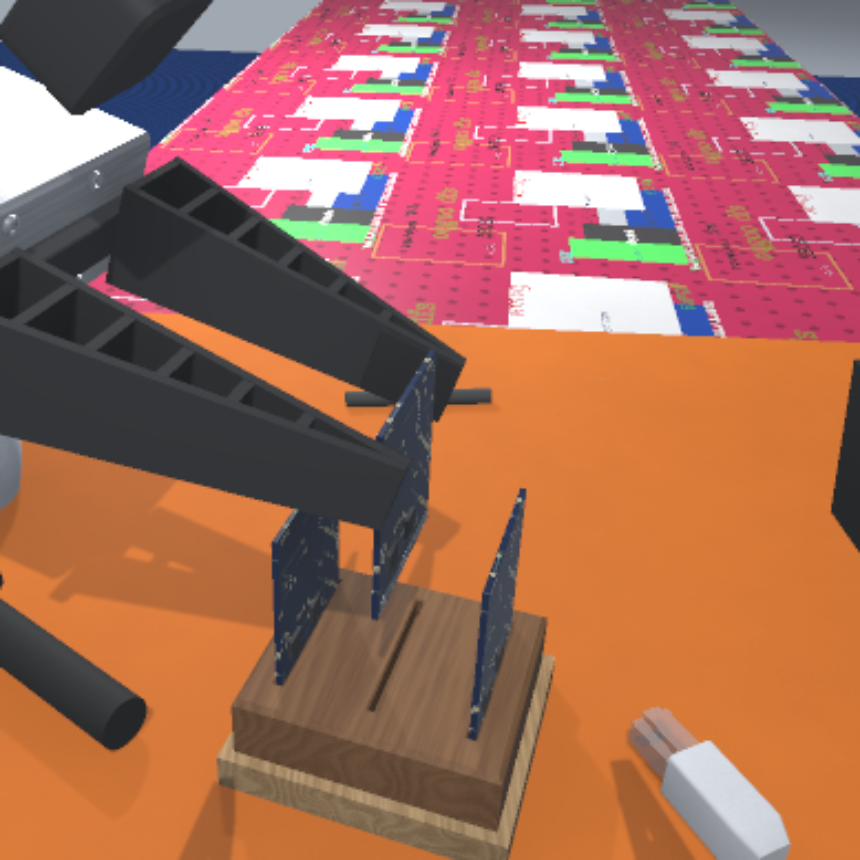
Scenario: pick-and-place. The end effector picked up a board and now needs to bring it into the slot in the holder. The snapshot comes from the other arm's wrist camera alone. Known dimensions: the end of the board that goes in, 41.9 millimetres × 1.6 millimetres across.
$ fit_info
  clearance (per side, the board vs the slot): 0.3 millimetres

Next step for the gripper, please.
It's lined up and straight, so guide it straight in.
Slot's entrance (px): (398, 651)
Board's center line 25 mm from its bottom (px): (404, 482)
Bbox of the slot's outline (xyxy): [368, 599, 424, 711]
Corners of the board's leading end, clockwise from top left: (421, 517), (427, 519), (378, 621), (371, 619)
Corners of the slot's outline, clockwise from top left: (417, 599), (424, 600), (376, 711), (368, 709)
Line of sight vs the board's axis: 51°
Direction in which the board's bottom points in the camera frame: [-0.01, 0.88, 0.48]
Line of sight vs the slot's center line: 46°
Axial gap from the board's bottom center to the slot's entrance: 29 mm
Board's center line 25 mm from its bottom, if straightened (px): (404, 482)
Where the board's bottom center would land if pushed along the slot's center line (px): (397, 651)
